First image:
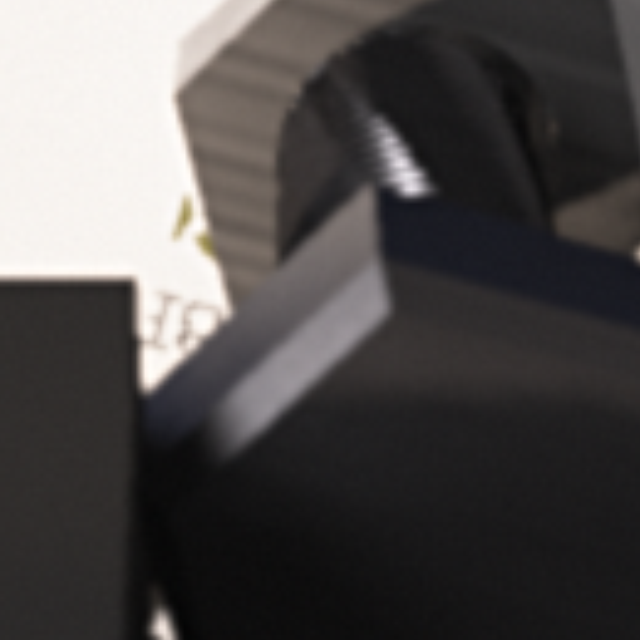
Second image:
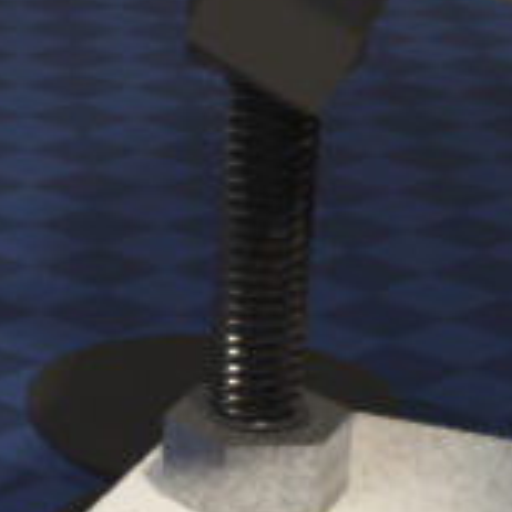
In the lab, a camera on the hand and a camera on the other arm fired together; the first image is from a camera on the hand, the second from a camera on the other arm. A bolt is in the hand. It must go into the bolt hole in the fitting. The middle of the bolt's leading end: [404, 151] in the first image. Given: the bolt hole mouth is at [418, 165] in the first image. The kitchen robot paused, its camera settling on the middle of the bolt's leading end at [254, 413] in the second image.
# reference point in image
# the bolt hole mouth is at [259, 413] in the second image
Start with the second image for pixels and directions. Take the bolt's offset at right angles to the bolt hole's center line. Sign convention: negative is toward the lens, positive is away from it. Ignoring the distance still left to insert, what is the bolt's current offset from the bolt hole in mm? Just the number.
-1
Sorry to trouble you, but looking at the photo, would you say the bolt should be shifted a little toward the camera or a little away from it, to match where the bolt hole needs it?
away
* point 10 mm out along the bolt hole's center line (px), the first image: [426, 223]
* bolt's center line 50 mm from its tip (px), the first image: [451, 540]
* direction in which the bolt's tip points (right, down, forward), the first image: [0.00, -0.38, 0.92]
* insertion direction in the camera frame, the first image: [0.00, -0.38, 0.92]
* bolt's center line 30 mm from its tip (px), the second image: [268, 179]
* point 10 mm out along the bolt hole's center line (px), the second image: [264, 337]
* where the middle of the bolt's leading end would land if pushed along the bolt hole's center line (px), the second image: [254, 415]
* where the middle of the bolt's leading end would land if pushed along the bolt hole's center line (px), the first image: [404, 150]
